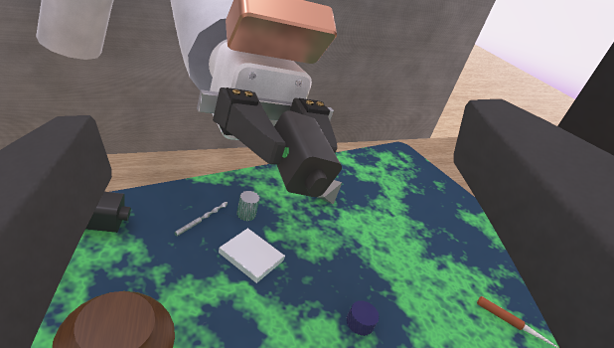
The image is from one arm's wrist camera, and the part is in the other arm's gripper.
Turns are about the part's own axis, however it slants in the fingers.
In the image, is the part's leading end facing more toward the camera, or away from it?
Toward
